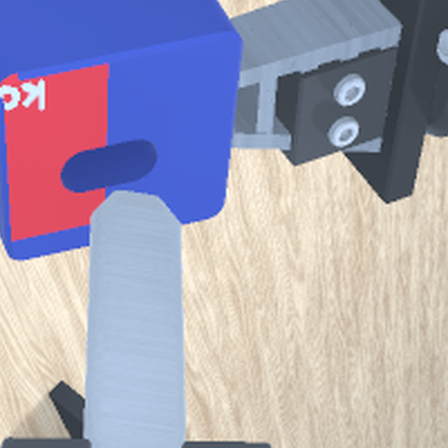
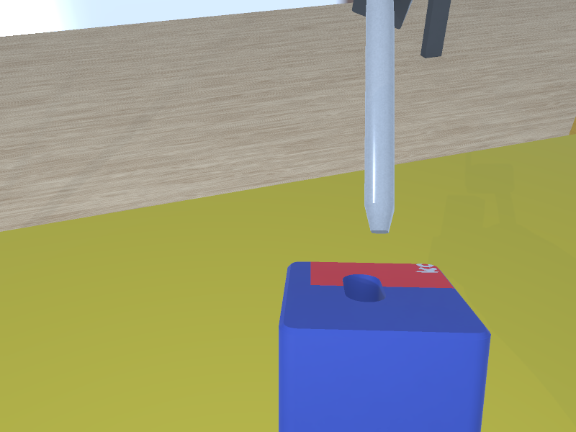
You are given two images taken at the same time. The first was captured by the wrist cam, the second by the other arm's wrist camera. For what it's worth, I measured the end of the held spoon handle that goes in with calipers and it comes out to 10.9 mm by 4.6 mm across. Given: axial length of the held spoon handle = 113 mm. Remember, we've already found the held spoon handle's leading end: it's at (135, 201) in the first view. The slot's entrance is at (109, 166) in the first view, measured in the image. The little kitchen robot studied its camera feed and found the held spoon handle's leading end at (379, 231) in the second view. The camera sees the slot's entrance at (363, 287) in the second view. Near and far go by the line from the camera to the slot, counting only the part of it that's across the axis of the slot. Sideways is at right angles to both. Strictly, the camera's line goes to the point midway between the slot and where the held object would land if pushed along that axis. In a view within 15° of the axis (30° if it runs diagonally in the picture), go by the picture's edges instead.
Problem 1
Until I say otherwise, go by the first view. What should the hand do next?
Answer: Tilt the held spoon handle's rear end 18° right and 8° away from the camera, pivoting on its leading end. Turn it 11° counterclockwise, as seen from its rear end. Shift the held spoon handle 1.0 mm left and 2.1 mm away from the camera. Then push it straight in.
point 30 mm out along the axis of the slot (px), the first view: (192, 333)
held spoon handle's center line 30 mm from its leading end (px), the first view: (135, 389)
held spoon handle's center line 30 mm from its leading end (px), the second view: (380, 56)
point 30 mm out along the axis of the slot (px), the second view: (370, 103)
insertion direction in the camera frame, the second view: [0.00, 0.98, 0.22]
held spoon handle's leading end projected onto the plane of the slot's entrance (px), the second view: (377, 287)
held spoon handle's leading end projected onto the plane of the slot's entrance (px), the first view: (110, 151)

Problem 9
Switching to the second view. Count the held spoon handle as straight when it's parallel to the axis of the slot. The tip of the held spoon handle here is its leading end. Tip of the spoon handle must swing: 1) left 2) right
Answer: 1

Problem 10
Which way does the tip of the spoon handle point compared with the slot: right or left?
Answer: Right
